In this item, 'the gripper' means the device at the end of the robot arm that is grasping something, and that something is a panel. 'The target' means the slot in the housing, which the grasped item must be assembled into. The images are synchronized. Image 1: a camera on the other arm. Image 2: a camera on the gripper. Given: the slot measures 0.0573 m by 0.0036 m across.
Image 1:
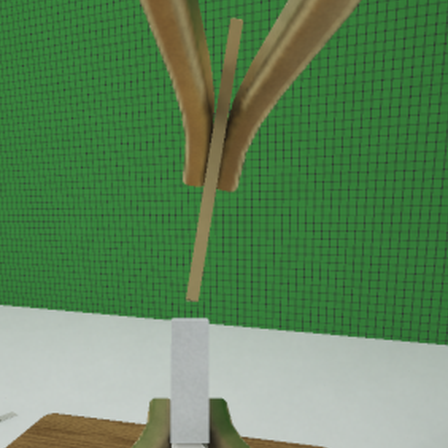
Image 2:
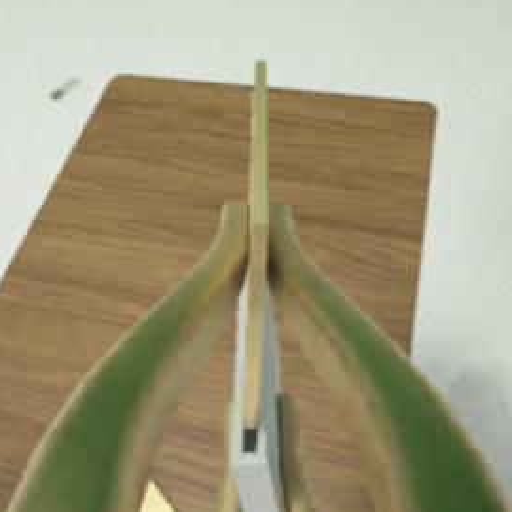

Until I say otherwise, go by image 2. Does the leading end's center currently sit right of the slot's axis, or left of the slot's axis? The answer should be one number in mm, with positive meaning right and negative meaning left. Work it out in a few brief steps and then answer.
Leading end at [251, 326], slot at [251, 351]
Gap along the axis ≈ 7.0 mm
Pushed straight in, it lands at [254, 344]
Its miss has a component of 4.0 px right
Scale that way ≈ 3.63 px/mm
Offset = 4.0 / 3.63 = 1.1 mm
Answer: 1.1
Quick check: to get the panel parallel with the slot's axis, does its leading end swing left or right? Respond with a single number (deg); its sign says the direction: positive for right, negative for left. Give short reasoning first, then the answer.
Leading end at [251, 326]
50 mm back along its center line: [257, 187]
If it were straight, that would be at [223, 176]
The difference has a component of 30.8 px right
At about 4.37 px/mm, that's 30.8 / 4.37 = 7.0 mm
Its rear end leans asin(7.0 / 50) = 8° that way, so its leading end points left
Answer: 8
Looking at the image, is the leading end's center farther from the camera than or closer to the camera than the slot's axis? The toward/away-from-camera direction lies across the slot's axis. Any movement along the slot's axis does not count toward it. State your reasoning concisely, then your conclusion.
Image 2: leading end at [251, 326], slot at [251, 351]
Image 1: leading end at [191, 301], slot at [188, 324]
Let g be the gap along the axis, d the offset away from image 2's camera, and s the offset to the right in image 2
s ≈ 1.1 mm
In image 2 it looks 6.2 mm out along the axis: 0.65 g + 0.76 d = 6.2
In image 1 it looks 6.9 mm out along the axis: 1.0 g - 0.04 d - 0.01 s = 6.9
Solving: g = 7.0 mm, d = 2.2 mm
Answer: Farther
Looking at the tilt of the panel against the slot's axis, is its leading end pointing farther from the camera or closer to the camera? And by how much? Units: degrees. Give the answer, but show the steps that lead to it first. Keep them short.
Leading end at [251, 326]
50 mm back along its center line: [257, 187]
If it were straight, that would be at [223, 176]
The difference has a component of 14.3 px closer to the camera
At about 2.54 px/mm, that's 14.3 / 2.54 = 5.6 mm
Its rear end leans asin(5.6 / 50) = 6° that way, so its leading end points farther from the camera
Answer: Farther, 6 degrees
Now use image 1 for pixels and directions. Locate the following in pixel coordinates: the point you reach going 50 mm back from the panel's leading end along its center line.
[218, 130]
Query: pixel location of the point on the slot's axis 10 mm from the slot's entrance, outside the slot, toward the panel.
[188, 290]
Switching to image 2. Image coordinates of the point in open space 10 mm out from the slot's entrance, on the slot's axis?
[246, 326]
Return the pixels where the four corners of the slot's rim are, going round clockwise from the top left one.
[247, 276], [258, 275], [257, 451], [242, 452]
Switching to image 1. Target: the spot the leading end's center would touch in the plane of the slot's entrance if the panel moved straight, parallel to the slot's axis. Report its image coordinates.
[191, 325]
